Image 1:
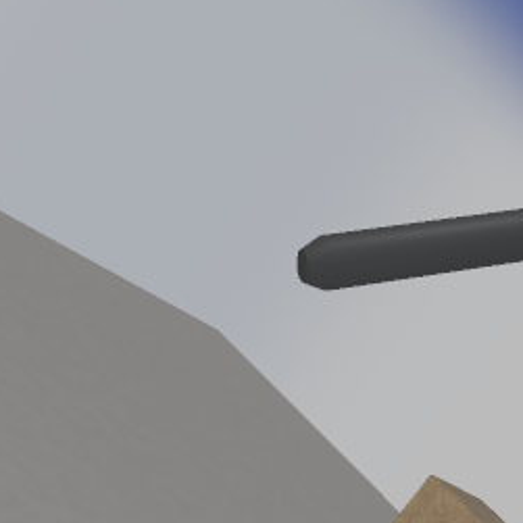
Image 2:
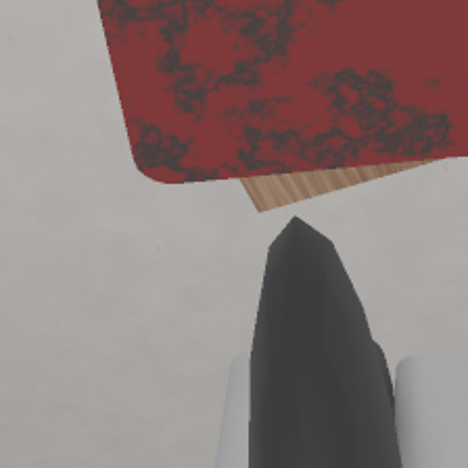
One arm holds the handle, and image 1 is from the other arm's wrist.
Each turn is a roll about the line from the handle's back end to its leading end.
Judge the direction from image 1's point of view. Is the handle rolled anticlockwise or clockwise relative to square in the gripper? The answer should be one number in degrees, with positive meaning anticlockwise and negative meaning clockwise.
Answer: -9
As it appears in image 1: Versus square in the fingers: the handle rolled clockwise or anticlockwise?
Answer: Clockwise
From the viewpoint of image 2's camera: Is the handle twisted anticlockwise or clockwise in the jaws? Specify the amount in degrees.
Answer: Anticlockwise, 9°
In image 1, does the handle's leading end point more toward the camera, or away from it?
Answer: Toward
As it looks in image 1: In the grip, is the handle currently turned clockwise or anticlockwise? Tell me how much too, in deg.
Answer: Clockwise, 9°
